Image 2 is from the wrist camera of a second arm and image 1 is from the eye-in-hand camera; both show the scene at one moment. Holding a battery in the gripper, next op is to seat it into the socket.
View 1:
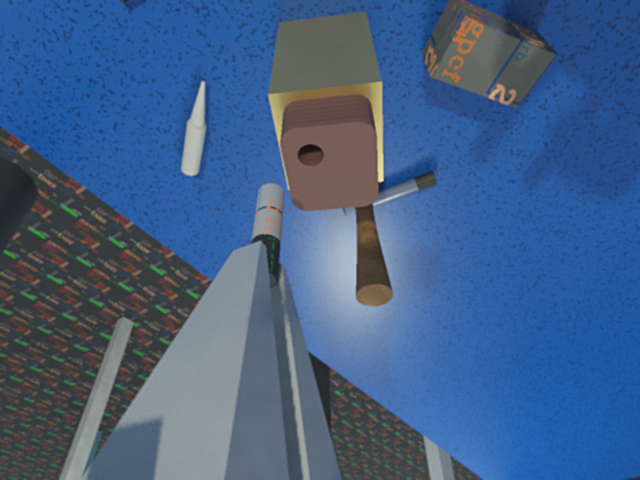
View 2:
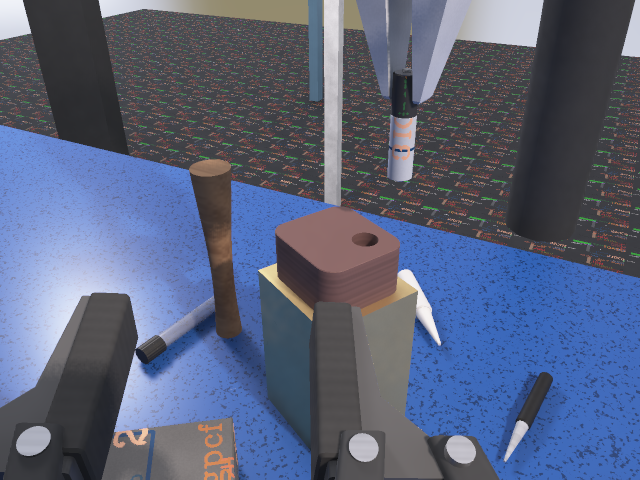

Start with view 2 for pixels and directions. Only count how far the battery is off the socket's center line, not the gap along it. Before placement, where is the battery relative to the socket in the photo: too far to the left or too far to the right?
It's too far to the right.
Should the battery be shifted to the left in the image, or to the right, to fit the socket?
It should be shifted to the left.
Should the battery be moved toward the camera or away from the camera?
toward the camera
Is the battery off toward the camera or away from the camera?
away from the camera
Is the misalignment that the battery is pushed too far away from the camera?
Yes
